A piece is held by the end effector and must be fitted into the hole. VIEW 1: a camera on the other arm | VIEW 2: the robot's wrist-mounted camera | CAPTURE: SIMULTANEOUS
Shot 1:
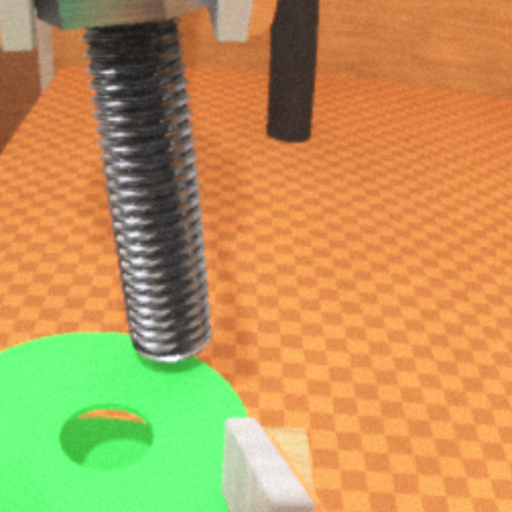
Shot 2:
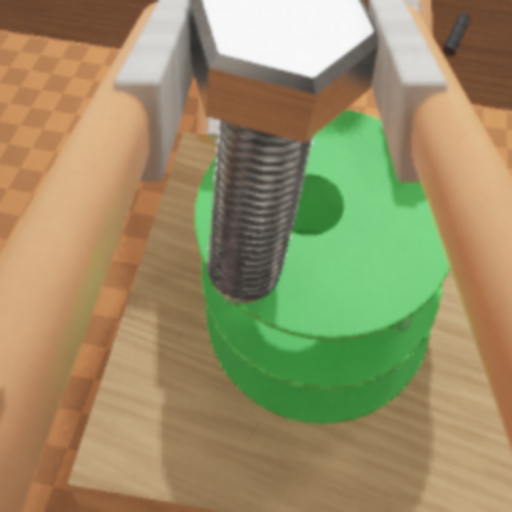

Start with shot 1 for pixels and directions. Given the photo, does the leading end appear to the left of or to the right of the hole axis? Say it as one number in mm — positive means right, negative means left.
15.3

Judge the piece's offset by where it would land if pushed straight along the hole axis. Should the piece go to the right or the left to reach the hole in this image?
The left

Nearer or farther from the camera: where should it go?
nearer

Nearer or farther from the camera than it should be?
farther
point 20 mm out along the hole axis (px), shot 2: (310, 161)
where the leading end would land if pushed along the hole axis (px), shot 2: (245, 281)
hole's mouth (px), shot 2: (308, 203)
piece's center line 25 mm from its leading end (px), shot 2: (252, 216)
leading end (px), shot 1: (171, 339)
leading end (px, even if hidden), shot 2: (244, 267)

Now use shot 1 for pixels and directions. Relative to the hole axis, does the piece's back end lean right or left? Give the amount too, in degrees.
6 deg left

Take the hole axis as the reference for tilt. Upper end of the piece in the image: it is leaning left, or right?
left

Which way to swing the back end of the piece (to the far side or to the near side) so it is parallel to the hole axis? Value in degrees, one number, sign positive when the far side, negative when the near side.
-2
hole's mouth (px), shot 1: (106, 435)
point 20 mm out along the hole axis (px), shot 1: (102, 364)
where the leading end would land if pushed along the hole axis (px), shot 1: (171, 361)
